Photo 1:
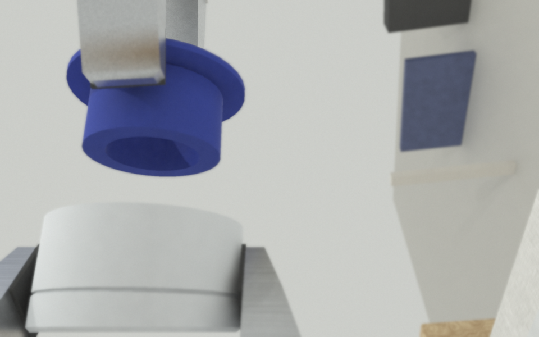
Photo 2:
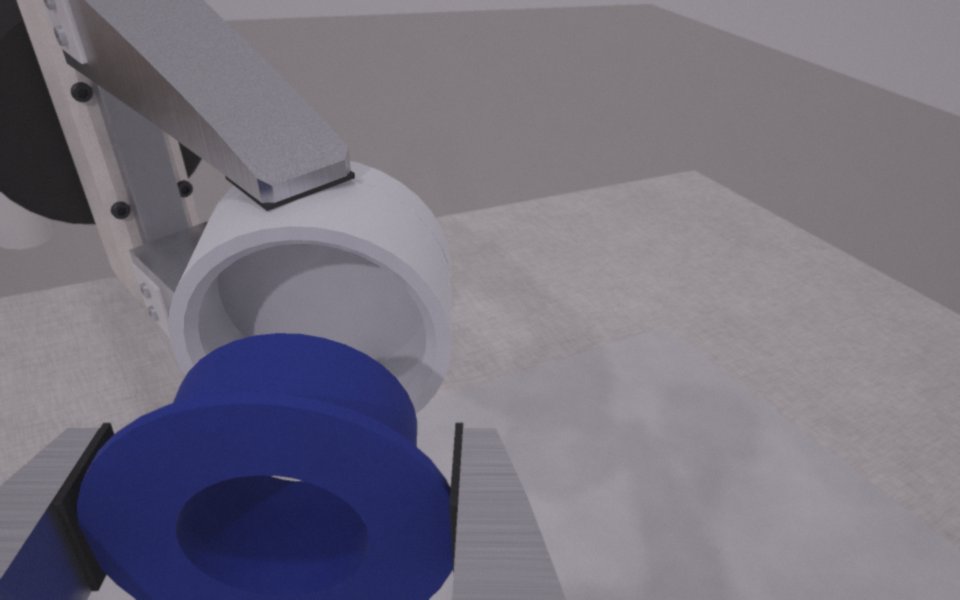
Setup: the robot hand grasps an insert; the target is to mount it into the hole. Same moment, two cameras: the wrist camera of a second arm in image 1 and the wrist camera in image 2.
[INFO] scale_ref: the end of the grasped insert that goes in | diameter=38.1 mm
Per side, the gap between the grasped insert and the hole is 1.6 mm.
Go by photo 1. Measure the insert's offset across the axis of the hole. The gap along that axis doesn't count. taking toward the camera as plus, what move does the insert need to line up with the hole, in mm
+1.0 mm

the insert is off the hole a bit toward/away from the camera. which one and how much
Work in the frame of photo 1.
away, 1.0 mm
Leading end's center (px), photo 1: (153, 155)
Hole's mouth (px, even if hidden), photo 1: (148, 227)
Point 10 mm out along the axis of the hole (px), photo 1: (152, 191)
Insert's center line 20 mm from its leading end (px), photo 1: (159, 93)
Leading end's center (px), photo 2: (298, 426)
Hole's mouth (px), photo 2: (312, 346)
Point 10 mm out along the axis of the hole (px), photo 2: (303, 383)
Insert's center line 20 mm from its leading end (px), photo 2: (275, 529)
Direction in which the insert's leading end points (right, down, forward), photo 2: [-0.03, -0.59, 0.81]
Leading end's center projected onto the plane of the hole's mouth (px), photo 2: (316, 342)
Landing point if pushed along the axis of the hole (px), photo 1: (146, 228)
